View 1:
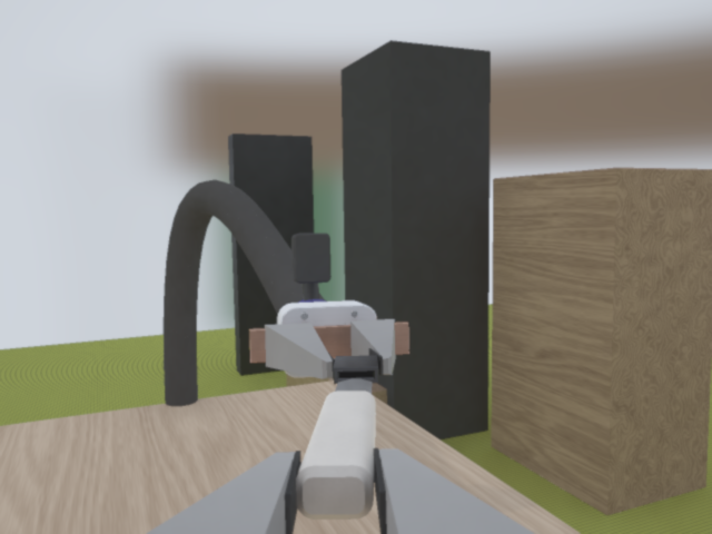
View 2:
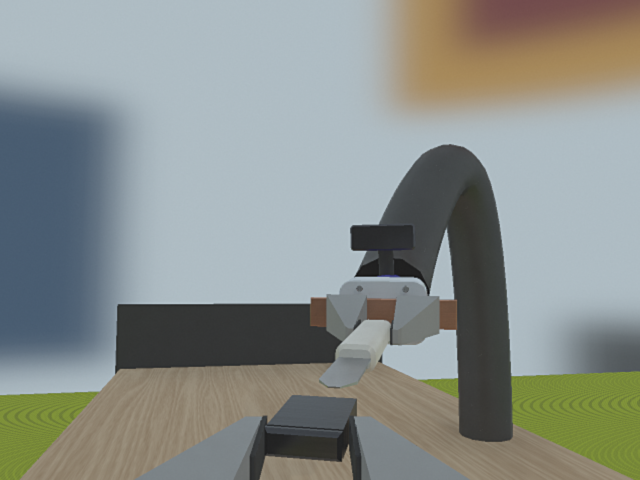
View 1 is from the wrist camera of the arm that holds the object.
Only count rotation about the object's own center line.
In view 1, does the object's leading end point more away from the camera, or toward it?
away
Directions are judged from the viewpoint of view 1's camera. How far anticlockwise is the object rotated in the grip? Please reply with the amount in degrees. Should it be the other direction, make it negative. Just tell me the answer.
0.0
